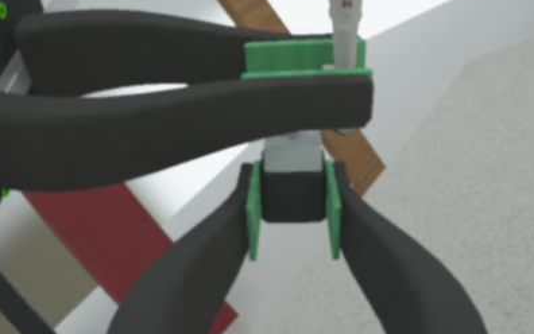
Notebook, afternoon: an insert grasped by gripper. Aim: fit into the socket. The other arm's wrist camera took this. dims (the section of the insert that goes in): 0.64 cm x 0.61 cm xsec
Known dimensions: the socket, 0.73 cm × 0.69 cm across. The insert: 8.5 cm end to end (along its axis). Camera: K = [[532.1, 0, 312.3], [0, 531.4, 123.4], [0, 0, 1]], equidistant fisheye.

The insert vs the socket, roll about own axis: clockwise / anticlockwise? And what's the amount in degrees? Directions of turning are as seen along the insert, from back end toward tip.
Unclear from this view: somewhere between 8° clockwise and 20° anticlockwise. A closer look or another angle would help.
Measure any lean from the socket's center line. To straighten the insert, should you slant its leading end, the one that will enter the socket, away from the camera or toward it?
toward
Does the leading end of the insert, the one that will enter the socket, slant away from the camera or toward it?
away
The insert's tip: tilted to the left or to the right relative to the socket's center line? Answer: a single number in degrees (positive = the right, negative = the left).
1
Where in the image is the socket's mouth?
[292, 134]
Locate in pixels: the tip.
[343, 132]
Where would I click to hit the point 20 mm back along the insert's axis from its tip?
[344, 74]
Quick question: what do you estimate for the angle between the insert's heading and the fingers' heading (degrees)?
90
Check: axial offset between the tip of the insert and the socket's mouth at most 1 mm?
Yes
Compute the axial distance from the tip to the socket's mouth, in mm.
1
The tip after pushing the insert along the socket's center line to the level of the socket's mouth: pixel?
[343, 134]
